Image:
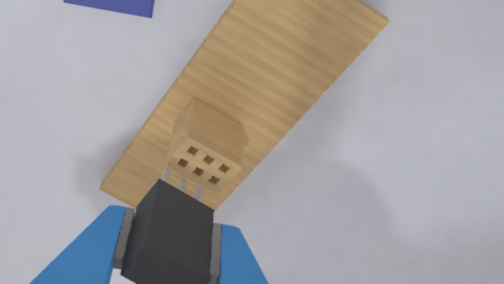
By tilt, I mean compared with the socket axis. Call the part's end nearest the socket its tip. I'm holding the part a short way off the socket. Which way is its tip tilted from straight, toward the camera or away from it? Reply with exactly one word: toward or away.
away
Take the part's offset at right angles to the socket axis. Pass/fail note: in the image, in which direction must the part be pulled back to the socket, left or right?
Right
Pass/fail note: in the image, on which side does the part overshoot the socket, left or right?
Left
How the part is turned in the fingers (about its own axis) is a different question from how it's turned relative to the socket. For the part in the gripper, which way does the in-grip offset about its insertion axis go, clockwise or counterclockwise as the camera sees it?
clockwise
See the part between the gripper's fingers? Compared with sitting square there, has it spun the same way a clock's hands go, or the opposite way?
It has spun the same way as a clock's hands, by 25°.
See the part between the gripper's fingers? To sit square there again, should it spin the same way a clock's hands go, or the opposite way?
It should spin the opposite way to a clock's hands, by 25°.
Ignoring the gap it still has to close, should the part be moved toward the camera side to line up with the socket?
Yes
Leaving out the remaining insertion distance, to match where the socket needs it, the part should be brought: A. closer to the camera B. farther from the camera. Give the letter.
A
